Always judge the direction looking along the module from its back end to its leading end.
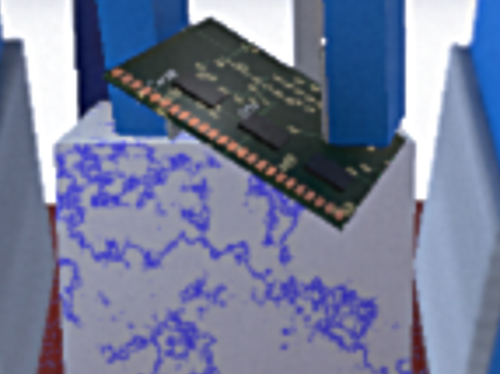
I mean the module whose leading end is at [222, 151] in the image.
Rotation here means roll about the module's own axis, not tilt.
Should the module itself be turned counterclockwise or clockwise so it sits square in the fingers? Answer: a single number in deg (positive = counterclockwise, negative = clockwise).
-31
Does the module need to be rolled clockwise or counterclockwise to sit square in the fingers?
Clockwise
